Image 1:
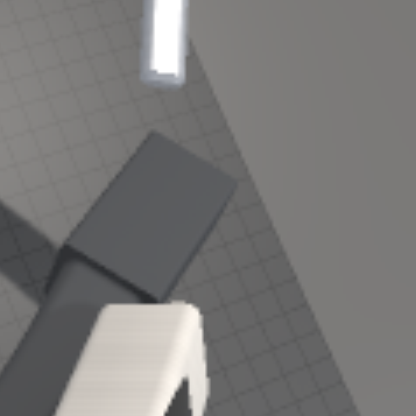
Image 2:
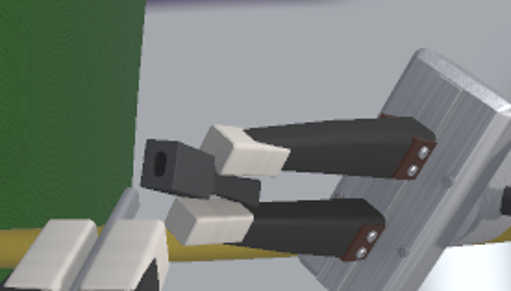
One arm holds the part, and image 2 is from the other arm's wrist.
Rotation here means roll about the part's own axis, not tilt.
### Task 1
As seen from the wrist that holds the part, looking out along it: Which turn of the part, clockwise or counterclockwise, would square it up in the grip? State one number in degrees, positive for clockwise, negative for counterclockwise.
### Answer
-29

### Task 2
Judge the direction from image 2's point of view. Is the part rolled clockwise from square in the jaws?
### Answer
No
